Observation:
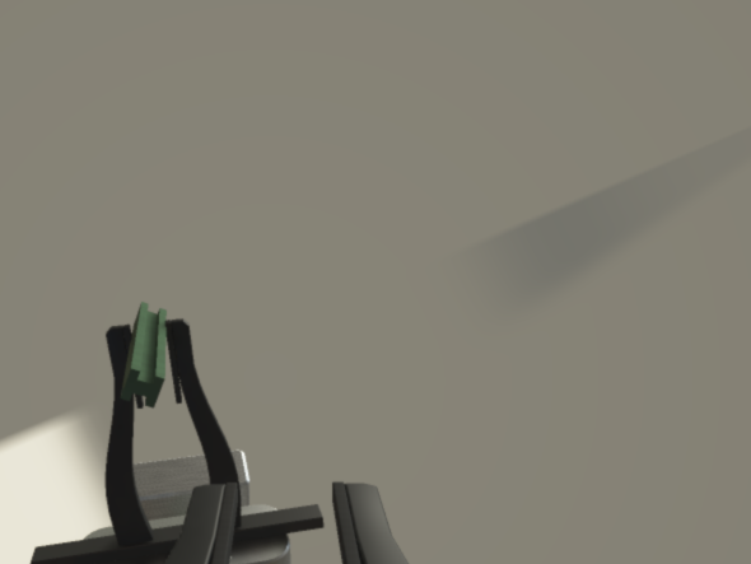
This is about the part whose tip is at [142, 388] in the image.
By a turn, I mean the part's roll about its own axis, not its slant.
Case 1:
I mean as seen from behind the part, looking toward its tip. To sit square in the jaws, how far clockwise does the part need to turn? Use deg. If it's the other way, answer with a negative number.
+26.7
